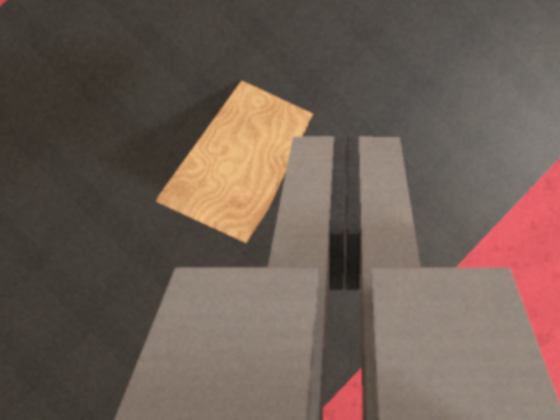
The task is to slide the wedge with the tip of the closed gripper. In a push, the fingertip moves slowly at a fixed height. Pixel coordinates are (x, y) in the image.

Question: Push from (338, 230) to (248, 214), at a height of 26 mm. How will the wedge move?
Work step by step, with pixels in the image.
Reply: In the image, it goes mostly left.
The center of mass is at (240, 164). Projected to the push's height, it's at (235, 169).
The push's line passes below the center of mass.
Pushing left, below the center of mass, turns it clockwise.
Answer: It slides, and turns clockwise by about 30° (seen from above).
